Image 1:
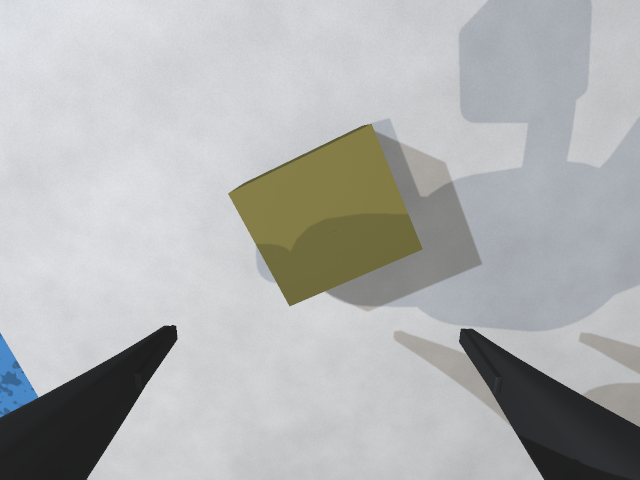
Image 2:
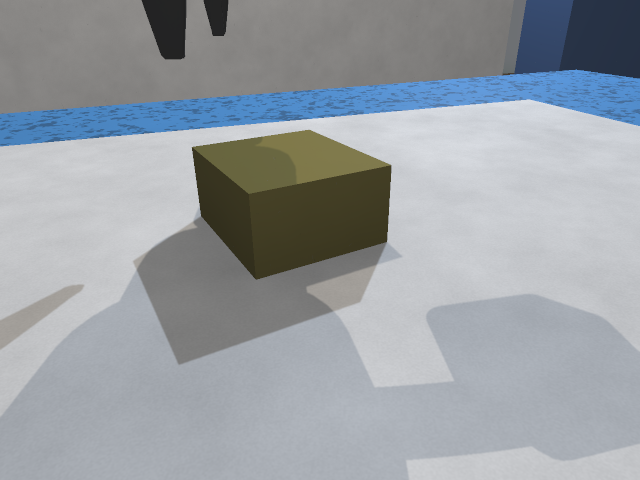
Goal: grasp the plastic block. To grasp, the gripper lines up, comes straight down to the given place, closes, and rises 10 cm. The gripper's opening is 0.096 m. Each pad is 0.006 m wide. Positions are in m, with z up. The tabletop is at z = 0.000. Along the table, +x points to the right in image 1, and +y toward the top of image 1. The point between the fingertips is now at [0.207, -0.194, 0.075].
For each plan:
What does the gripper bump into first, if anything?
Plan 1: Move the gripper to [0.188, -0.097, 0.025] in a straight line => Nothing
